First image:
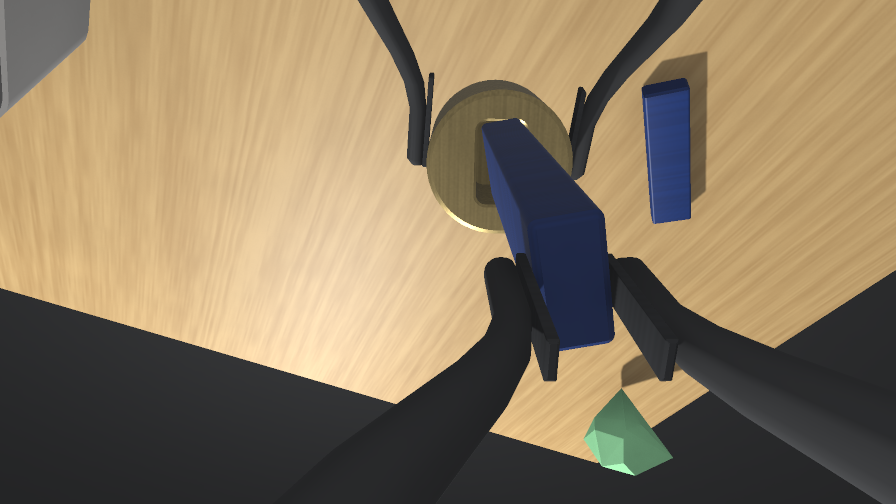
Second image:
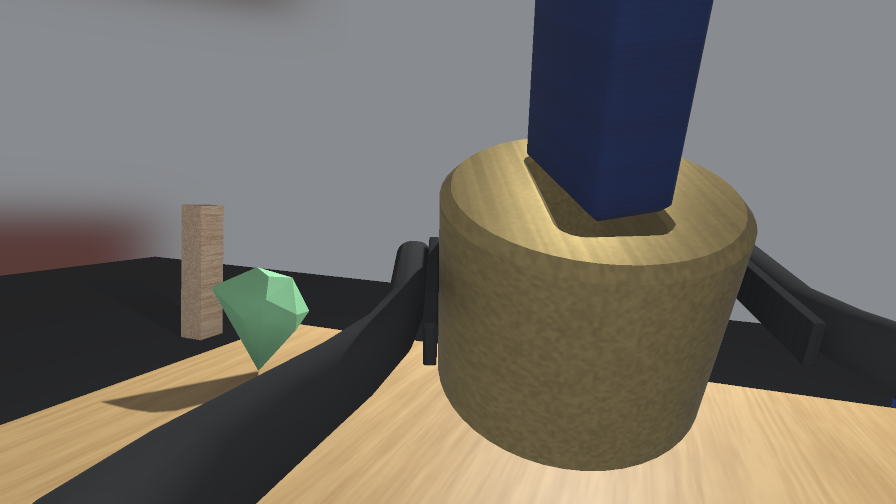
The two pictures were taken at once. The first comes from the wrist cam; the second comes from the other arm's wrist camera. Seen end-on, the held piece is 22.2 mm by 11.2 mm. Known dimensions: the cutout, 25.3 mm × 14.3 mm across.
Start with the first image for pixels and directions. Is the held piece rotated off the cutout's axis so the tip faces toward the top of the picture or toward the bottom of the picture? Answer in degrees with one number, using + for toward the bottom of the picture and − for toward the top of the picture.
0

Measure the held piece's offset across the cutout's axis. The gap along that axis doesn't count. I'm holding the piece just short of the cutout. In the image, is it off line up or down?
up

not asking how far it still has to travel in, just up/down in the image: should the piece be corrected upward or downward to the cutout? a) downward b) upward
a

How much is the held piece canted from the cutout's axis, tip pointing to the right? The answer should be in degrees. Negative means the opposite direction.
-2

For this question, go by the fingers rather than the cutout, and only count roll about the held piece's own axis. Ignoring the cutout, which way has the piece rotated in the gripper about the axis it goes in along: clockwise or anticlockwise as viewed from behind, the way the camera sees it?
anticlockwise

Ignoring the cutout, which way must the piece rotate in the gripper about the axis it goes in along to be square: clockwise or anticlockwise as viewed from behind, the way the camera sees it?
clockwise

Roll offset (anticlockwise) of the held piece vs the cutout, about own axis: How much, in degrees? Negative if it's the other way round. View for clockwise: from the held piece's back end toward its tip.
+11

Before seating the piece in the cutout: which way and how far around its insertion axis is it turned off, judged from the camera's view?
counterclockwise 11°
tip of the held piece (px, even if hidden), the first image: (505, 157)
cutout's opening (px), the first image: (500, 164)
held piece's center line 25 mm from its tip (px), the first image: (516, 178)
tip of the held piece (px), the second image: (591, 183)
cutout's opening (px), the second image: (592, 189)
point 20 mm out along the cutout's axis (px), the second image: (615, 43)
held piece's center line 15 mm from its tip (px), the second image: (605, 72)
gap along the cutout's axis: 2 mm
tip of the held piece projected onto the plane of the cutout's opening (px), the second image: (589, 197)
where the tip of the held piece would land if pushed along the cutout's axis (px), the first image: (504, 156)

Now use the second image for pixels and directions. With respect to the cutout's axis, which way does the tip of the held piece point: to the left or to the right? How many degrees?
right, 2 deg

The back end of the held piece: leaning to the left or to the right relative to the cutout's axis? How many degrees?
left, 2 deg
